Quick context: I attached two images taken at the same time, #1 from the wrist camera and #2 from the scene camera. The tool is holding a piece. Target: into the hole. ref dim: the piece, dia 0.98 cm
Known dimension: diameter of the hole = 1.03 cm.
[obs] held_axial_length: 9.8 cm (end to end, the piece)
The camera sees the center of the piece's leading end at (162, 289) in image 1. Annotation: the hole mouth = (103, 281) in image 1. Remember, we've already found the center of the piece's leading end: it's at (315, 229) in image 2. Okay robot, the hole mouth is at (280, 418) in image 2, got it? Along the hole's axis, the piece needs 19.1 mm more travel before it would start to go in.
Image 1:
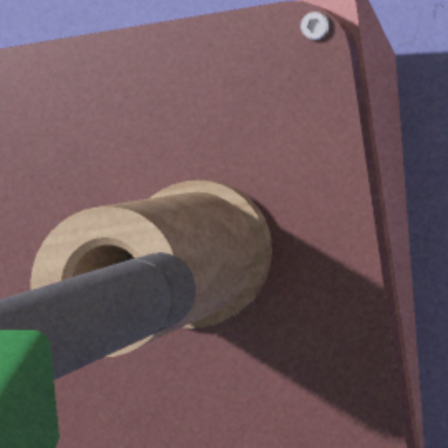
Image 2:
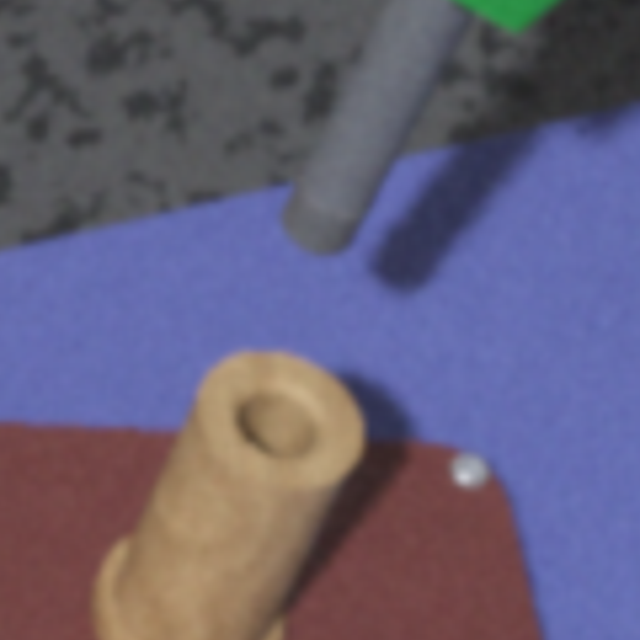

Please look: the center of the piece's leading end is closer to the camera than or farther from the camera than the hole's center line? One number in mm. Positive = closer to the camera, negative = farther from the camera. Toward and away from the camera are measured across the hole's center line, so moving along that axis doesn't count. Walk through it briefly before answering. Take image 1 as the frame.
Image 1: leading end at (162, 289), hole at (103, 281)
Image 2: leading end at (315, 229), hole at (280, 418)
Let g be the gap along the axis, d the offset away from image 1's camera, and s the offset downward in image 1
s ≈ 3.5 mm
In image 1 it looks -6.6 mm out along the axis: 0.37 g + 0.93 d - 0.02 s = -6.6
In image 2 it looks 23.0 mm out along the axis: 0.66 g - 0.6 d + 0.46 s = 23.0
Solving: g = 19.1 mm, d = -14.6 mm
=> 14.6
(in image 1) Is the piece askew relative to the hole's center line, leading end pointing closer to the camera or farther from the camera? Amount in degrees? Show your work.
If it were straight, the piece would be seen about 20° from end-on
It's seen about 22° from end-on
Its rear end leans 22 - 20 = 2° farther from the camera, so its leading end points closer to the camera
=> Closer, 2 deg
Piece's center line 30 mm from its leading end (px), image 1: (58, 328)
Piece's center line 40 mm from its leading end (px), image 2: (422, 21)
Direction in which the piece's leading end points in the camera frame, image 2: [-0.38, 0.60, 0.71]
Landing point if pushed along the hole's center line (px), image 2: (271, 324)
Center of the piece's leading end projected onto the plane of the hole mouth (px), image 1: (207, 273)
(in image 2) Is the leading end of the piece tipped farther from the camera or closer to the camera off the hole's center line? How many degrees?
Farther, 1 deg
